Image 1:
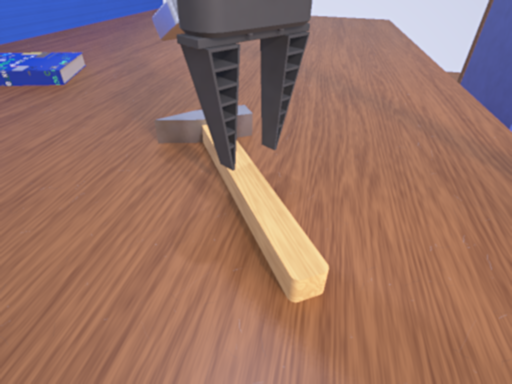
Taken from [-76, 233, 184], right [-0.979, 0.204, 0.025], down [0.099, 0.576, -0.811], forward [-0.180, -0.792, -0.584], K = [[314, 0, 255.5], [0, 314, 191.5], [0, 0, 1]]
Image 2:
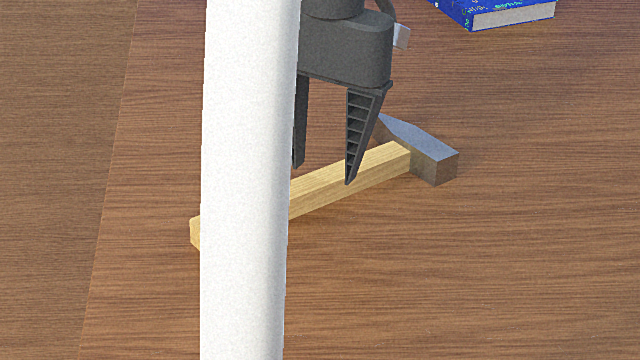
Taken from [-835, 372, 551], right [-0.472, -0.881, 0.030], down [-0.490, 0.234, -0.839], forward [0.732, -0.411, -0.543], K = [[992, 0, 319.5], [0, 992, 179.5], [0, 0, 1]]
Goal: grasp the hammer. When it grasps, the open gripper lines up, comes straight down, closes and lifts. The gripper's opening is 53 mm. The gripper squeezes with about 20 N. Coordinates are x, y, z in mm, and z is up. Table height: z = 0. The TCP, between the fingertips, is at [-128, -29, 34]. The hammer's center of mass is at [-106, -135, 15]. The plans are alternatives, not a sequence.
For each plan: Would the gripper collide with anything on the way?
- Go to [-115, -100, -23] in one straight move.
Yes
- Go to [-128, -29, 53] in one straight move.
No
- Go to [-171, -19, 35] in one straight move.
No
